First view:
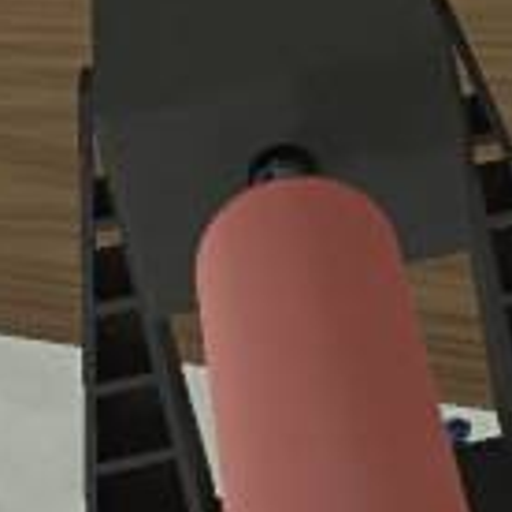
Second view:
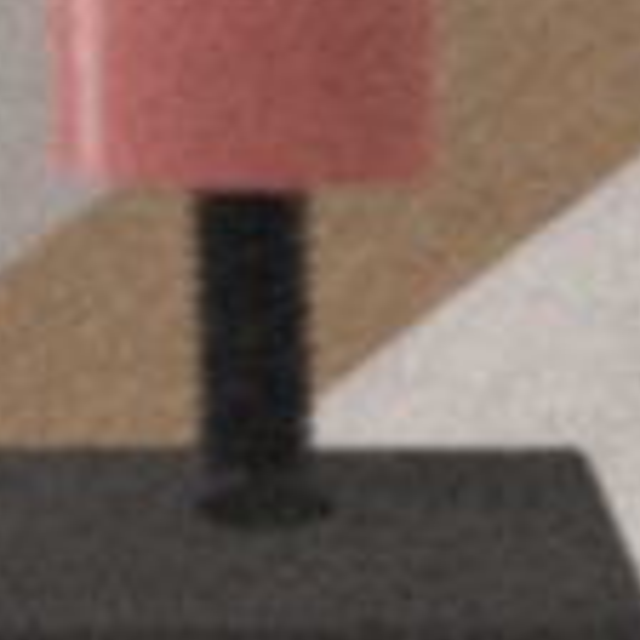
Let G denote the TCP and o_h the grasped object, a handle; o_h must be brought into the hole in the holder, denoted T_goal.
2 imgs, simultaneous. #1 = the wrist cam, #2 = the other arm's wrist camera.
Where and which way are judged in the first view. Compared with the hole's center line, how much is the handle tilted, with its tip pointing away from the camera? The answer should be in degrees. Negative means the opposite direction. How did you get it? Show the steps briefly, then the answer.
If it were straight, the handle would be seen about 34° from end-on
It's seen about 29° from end-on
Its back end leans 34 - 29 = 5° closer to the camera, so its tip points farther from the camera
So: 5
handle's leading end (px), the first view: (283, 188)
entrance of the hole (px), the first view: (283, 174)
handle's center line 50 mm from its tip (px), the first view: (331, 440)
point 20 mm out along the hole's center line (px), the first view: (302, 269)
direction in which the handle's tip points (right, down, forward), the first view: [-0.07, -0.35, 0.93]
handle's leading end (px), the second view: (256, 469)
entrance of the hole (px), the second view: (263, 506)
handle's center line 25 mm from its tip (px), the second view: (247, 55)
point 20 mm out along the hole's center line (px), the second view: (257, 189)
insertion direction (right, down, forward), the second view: [-0.03, 0.90, 0.44]
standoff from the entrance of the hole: 2.6 mm
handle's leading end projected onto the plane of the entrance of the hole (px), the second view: (256, 508)
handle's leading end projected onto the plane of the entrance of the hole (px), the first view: (280, 177)
